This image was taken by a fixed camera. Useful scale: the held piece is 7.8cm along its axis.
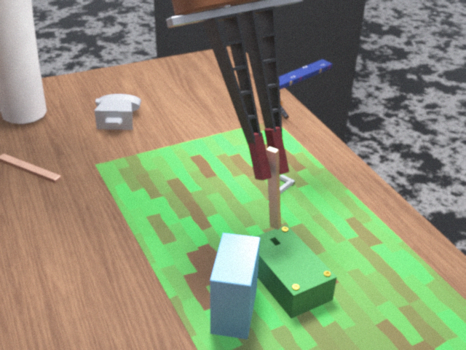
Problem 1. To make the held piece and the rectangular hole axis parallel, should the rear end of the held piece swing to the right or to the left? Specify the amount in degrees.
right, 5°
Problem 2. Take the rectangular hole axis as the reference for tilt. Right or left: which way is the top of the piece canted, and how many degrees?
Left, 5 degrees
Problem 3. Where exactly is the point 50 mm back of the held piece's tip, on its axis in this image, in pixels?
(273, 179)
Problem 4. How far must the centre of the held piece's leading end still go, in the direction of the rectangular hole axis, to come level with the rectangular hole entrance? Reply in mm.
11 mm
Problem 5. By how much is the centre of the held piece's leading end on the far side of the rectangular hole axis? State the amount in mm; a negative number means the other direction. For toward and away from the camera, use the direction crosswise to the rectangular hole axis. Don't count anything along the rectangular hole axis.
5
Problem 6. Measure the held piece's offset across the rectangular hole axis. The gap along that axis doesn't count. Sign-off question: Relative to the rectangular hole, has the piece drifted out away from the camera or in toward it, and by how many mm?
Out away from the camera, 5 mm
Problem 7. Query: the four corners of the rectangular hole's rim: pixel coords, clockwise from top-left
(269, 239), (275, 236), (281, 243), (275, 245)
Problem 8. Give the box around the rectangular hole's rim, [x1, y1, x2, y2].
[269, 236, 281, 245]
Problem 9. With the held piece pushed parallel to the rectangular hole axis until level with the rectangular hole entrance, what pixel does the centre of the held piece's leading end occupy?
(274, 237)
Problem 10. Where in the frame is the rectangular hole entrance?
(275, 241)
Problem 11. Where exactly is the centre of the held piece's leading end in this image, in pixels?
(275, 227)
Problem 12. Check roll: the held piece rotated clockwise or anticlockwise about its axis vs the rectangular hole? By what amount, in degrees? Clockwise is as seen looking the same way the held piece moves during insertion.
Hard to tell from this view: somewhere between 20° anticlockwise and 54° anticlockwise. A closer look or another angle would help.
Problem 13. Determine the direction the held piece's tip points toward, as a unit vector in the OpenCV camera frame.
[0.07, 0.80, 0.59]
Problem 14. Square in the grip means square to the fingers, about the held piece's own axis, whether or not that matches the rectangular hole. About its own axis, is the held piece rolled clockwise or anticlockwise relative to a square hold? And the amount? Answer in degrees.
Can't tell exactly from this view: somewhere between 5° clockwise and 30° anticlockwise. A closer look or another angle would help.
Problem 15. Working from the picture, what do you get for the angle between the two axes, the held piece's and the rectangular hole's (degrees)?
5°
